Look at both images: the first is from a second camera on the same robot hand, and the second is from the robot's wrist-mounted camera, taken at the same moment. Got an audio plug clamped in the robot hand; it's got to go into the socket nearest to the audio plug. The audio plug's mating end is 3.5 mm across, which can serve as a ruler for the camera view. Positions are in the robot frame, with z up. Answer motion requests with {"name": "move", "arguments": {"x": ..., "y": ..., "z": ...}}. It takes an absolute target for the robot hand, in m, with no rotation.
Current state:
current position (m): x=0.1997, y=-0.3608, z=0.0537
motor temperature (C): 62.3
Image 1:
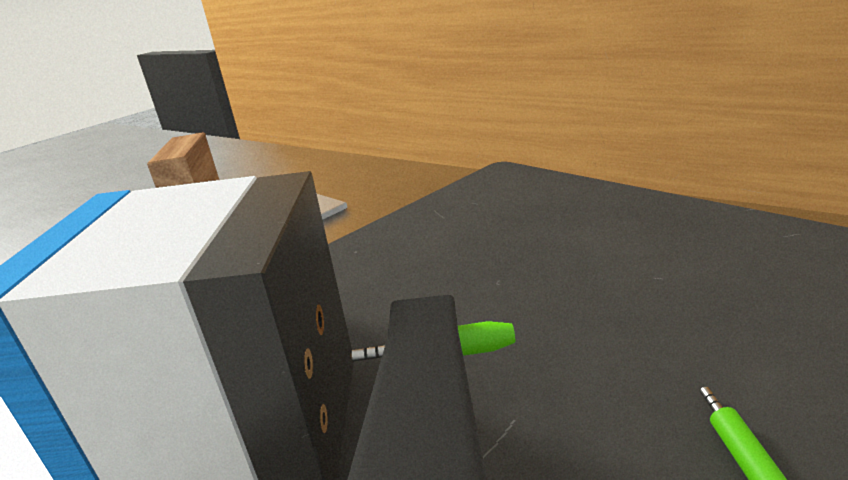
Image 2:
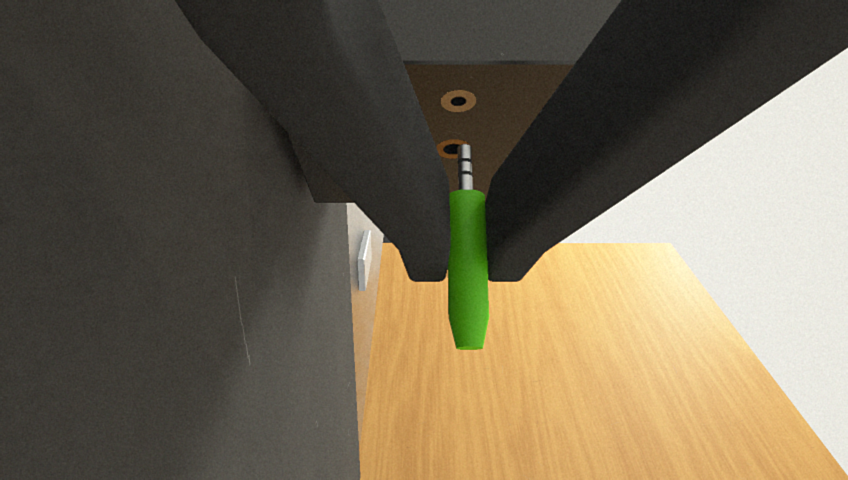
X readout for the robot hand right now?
0.1997
